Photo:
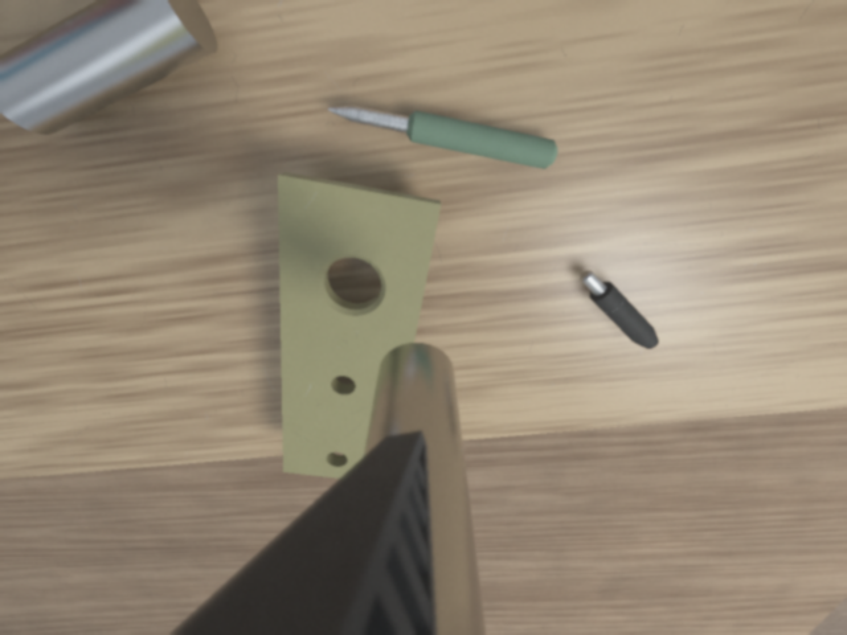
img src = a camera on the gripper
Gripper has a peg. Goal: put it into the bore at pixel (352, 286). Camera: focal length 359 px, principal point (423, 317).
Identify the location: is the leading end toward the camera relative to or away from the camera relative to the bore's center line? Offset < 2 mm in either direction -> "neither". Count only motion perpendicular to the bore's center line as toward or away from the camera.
neither

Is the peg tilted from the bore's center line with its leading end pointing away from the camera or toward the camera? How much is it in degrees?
0 deg
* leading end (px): (416, 374)
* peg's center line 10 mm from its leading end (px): (415, 399)
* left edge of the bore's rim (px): (323, 279)
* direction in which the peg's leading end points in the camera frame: [0.00, -0.48, 0.88]
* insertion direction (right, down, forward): [0.00, -0.48, 0.88]
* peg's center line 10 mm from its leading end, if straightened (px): (415, 399)
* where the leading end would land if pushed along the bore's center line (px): (418, 304)
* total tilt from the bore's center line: 0 deg
